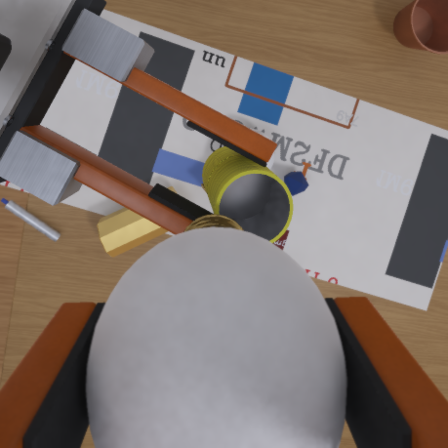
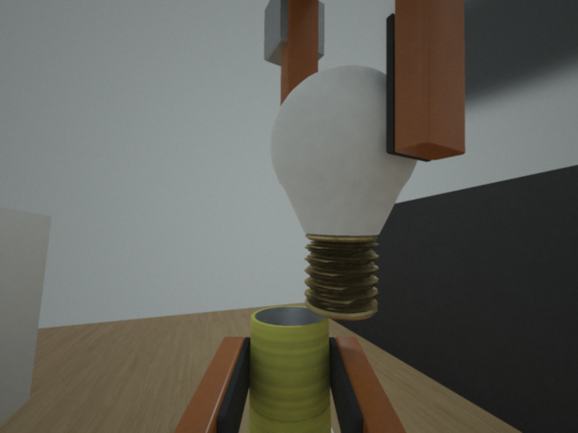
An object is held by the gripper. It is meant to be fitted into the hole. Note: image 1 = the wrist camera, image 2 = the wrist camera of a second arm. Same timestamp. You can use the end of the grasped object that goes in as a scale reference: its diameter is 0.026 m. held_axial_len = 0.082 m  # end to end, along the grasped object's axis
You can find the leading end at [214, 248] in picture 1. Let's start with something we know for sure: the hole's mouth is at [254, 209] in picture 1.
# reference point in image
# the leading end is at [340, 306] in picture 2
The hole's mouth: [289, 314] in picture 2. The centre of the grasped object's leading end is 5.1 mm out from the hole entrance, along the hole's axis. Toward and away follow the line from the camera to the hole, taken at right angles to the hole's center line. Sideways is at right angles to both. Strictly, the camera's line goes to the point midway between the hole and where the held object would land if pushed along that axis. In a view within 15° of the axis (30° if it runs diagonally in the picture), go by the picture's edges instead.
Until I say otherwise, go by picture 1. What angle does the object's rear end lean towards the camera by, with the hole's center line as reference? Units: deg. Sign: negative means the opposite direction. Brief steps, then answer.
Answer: Leading end at [214, 248]
50 mm back along its center line: [215, 337]
If it were straight, that would be at [241, 348]
The difference has a component of 20.1 px towards the camera
At about 4.22 px/mm, that's 20.1 / 4.22 = 4.8 mm
Its rear end leans asin(4.8 / 50) = 6° that way, so its leading end points away from the camera
Answer: 6
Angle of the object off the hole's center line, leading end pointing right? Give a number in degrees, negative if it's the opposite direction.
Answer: 5
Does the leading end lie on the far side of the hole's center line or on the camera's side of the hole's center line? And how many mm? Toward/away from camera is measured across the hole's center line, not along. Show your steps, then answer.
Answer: Picture 1: leading end at [214, 248], hole at [254, 209]
Picture 2: leading end at [340, 306], hole at [289, 314]
Let g be the gap along the axis, d the offset away from picture 1's camera, and s the offset to the right in picture 1
s ≈ -19.2 mm
In picture 1 it looks 3.0 mm out along the axis: 0.39 g + 0.91 d + 0.15 s = 3.0
In picture 2 it looks 2.8 mm out along the axis: 0.97 g + 0.2 d + 0.15 s = 2.8
Solving: g = 5.0 mm, d = 4.3 mm
Answer: 4.3 mm to the far side
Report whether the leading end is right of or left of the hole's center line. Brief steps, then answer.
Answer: Leading end at [214, 248], hole at [254, 209]
Gap along the axis ≈ 5.1 mm
Pushed straight in, it lands at [212, 242]
Its miss has a component of 52.3 px left
Scale that way ≈ 2.72 px/mm
Offset = 52.3 / 2.72 = 19.2 mm
Answer: left
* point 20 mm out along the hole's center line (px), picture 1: [269, 230]
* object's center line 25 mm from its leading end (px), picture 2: [340, 235]
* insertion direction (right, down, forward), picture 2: [0.00, 0.99, -0.15]
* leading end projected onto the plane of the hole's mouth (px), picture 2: [340, 321]
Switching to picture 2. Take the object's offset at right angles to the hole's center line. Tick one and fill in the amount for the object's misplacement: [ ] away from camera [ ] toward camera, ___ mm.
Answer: Toward camera, 6.5 mm
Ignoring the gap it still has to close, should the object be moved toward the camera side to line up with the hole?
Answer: No
